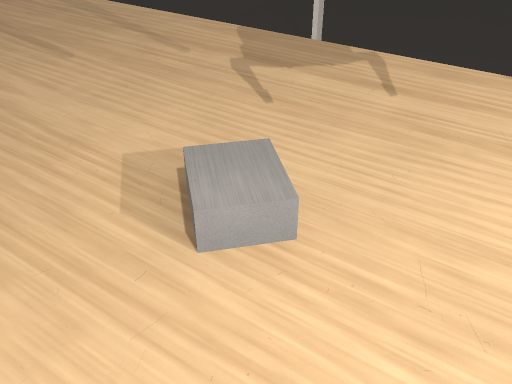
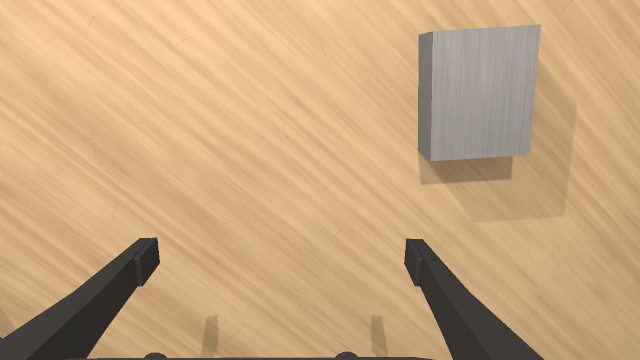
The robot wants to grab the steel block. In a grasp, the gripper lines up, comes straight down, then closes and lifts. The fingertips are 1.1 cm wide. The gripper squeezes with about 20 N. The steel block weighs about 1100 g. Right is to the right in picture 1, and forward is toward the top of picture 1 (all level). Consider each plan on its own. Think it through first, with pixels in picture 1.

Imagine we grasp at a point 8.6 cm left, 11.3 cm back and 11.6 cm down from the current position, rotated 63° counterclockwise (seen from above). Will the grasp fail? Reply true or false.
Open fingertips: [236, 297] and [288, 194]
Their height above the table: 1.3 cm
Way in: a finger hits the steel block at [282, 167].
Answer: true

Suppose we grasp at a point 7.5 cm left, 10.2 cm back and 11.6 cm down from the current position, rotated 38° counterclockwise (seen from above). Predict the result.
Open fingertips: [225, 265] and [333, 193]
Their height above the table: 1.3 cm
Way in: clear.
The fingers overlap it by 1.9 cm from their tips.
They meet a corner or a slope.
That's too steep for friction to hold.
Answer: It slips out as the fingers close.

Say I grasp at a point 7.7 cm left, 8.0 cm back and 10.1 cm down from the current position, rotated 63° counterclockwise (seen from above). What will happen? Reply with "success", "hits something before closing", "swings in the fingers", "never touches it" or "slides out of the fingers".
Open fingertips: [254, 232] and [299, 150]
Their height above the table: 2.7 cm
Way in: clear.
The fingers overlap it by 0.4 cm from their tips.
They meet a corner or a slope.
That's too steep for friction to hold.
Answer: slides out of the fingers

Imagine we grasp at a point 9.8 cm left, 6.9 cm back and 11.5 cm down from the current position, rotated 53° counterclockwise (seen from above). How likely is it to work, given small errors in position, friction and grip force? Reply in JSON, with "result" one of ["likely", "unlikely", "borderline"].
Open fingertips: [206, 234] and [280, 161]
Their height above the table: 1.4 cm
Way in: a finger hits the steel block at [202, 210].
Answer: {"result": "unlikely"}

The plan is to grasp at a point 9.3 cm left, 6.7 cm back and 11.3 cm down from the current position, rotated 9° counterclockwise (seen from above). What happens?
Open fingertips: [182, 201] and [322, 178]
Their height above the table: 1.6 cm
Way in: clear.
The fingers overlap it by 1.6 cm from their tips.
Width at the pads: 6.1 cm
Once gripped, the pads press on it head-on.
Weight: about 1100 g
Center of mass: [236, 190], 0.3 cm horizontally from the middle of where it's gripped
The pads can hold that.
Answer: It's held firmly, and lifts cleanly.
